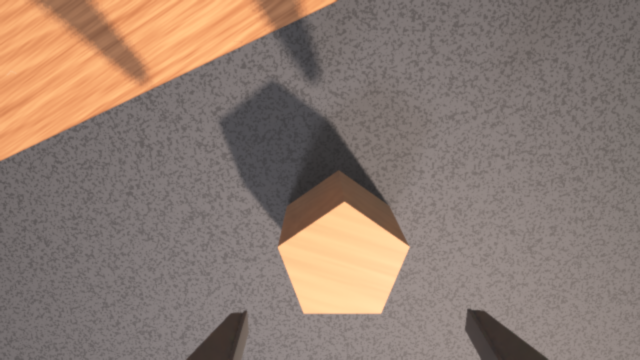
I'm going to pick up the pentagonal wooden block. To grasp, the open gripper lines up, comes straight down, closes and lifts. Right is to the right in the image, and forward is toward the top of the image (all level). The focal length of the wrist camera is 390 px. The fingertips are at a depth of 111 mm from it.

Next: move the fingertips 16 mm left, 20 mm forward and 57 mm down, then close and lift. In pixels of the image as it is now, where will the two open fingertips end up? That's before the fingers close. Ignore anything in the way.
(231, 190) and (382, 189)

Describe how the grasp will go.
A finger catches its edge, and pushes it aside.

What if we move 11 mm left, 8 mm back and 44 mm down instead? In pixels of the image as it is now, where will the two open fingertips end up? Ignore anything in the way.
(241, 267) and (396, 265)

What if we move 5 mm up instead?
(245, 331) and (471, 329)

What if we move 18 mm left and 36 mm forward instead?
(170, 201) and (410, 198)

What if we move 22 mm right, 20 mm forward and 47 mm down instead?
(323, 200) and (484, 198)
